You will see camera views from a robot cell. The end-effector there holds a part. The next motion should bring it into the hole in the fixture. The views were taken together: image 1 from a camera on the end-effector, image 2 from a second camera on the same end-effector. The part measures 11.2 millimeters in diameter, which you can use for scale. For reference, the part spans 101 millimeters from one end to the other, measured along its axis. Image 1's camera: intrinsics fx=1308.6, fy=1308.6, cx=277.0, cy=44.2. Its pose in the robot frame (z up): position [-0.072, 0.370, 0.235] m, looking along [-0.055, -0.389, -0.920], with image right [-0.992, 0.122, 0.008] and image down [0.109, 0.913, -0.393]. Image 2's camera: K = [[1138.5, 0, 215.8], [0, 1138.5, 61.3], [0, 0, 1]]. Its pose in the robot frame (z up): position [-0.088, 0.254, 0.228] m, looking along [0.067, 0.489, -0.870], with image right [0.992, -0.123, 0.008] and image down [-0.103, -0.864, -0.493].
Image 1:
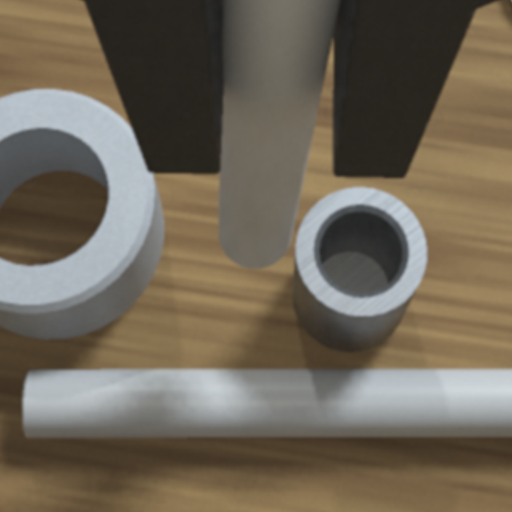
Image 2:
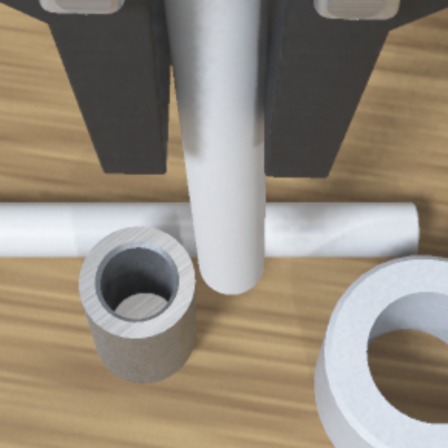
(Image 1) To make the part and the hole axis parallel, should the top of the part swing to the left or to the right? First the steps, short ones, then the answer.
Bottom at (255, 232)
50 mm back along its center line: (268, 113)
If it were straight, that would be at (251, 119)
The difference has a component of 16.6 px to the right
At about 8.64 px/mm, that's 16.6 / 8.64 = 1.9 mm
Its top leans asin(1.9 / 50) = 2° that way, so its bottom points to the left
=> Left
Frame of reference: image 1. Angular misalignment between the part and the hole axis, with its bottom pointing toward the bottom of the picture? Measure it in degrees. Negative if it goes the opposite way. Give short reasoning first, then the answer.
Bottom at (255, 232)
50 mm back along its center line: (268, 113)
If it were straight, that would be at (251, 119)
The difference has a component of 7.0 px toward the top of the picture
At about 8.13 px/mm, that's 7.0 / 8.13 = 0.9 mm
Its top leans asin(0.9 / 50) = 1° that way, so its bottom points toward the bottom of the picture
=> 1
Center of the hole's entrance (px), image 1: (361, 250)
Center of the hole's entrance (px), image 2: (137, 280)
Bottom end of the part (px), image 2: (231, 262)
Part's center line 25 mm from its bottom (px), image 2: (228, 209)
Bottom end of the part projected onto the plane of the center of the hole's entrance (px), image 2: (230, 282)
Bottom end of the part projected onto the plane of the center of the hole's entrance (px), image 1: (255, 249)
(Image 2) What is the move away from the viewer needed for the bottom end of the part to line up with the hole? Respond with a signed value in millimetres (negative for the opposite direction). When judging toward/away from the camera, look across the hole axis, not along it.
1.2
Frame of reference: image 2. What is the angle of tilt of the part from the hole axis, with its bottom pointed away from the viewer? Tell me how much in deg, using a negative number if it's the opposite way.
1
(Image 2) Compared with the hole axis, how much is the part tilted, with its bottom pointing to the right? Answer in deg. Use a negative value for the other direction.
2
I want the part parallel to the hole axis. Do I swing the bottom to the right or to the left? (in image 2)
Left
